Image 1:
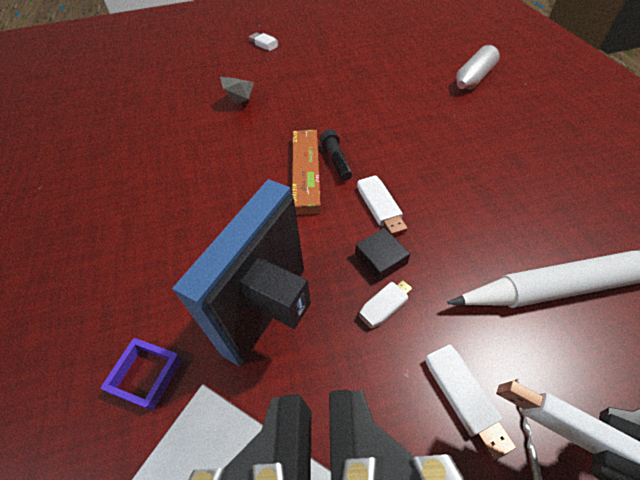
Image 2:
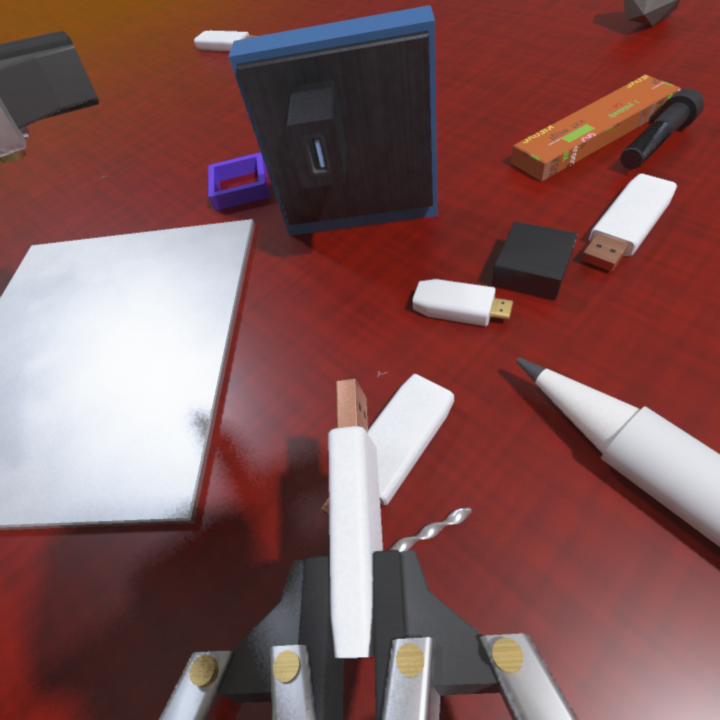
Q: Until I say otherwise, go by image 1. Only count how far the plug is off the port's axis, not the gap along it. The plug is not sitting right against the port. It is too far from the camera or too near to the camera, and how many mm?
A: Too far from the camera, by 10.2 mm.
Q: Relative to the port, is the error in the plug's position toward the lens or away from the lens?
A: Away from the lens
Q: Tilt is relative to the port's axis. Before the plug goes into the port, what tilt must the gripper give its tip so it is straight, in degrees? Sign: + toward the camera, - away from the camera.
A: -8°
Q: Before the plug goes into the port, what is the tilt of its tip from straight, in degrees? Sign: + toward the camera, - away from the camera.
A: +8°
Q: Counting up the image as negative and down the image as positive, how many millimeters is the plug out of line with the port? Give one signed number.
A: -6.1 mm
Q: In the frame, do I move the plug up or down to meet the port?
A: down
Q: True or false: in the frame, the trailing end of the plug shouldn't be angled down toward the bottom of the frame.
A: True
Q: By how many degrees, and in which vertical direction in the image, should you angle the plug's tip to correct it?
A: 3° down
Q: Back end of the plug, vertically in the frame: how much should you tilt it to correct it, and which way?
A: 3°, up
